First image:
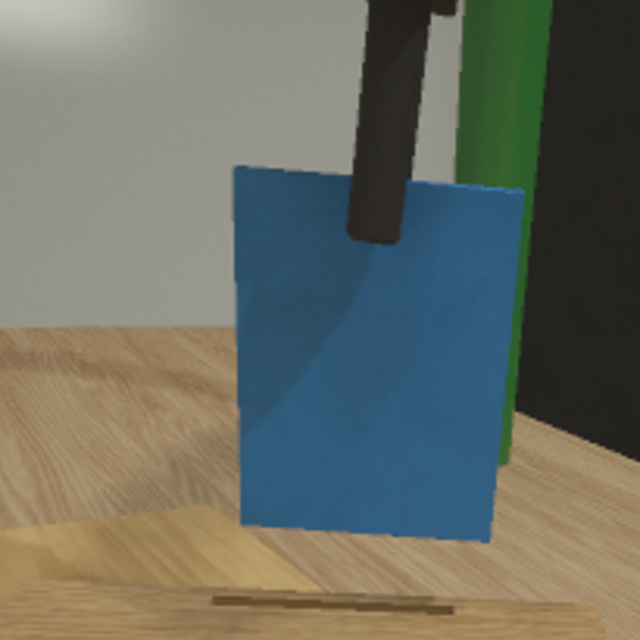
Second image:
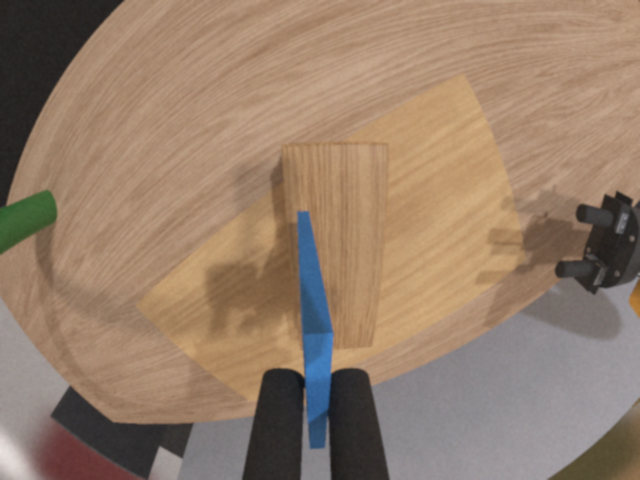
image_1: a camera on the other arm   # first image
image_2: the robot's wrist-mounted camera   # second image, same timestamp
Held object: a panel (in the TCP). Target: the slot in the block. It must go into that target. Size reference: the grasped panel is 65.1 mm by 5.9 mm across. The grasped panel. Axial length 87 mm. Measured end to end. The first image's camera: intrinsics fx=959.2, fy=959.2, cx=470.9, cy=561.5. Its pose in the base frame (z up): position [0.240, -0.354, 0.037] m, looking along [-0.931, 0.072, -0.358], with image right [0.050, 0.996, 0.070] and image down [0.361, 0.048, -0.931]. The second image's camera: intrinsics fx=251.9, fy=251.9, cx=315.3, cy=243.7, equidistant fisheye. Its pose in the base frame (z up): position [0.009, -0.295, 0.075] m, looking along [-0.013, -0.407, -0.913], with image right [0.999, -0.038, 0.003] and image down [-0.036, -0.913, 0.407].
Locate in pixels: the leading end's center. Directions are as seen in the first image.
[367, 530]
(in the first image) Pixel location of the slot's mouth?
[334, 605]
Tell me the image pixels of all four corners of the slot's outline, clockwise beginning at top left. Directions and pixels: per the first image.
[213, 595], [453, 606], [454, 615], [209, 604]
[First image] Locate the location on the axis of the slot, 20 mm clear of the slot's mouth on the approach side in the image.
[335, 536]
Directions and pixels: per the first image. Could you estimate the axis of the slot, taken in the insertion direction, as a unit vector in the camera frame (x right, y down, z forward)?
[-0.07, 0.93, 0.36]
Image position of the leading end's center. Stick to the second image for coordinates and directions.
[304, 267]
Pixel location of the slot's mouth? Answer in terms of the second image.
[306, 262]
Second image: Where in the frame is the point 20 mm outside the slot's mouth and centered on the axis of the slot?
[304, 278]
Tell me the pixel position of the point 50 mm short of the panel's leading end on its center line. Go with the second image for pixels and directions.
[309, 329]
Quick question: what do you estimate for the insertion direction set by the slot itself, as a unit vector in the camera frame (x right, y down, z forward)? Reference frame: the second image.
[0.00, -0.41, 0.91]
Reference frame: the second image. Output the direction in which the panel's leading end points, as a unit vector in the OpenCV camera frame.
[-0.08, -0.40, 0.91]
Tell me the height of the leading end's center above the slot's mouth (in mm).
22.2 mm
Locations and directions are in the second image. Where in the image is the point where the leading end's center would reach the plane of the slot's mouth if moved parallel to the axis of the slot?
[305, 250]
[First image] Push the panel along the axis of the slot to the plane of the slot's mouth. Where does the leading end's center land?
[364, 606]
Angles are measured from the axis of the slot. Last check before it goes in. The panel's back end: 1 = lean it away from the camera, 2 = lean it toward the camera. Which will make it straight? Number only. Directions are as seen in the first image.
1
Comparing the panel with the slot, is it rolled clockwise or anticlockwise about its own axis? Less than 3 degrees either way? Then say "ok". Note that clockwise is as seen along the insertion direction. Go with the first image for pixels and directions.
ok
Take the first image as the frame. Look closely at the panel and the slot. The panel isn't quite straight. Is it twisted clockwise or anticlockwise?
clockwise
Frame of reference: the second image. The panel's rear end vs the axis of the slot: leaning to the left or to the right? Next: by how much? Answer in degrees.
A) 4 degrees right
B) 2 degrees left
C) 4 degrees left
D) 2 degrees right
A
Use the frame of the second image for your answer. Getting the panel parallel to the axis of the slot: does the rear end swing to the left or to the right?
left
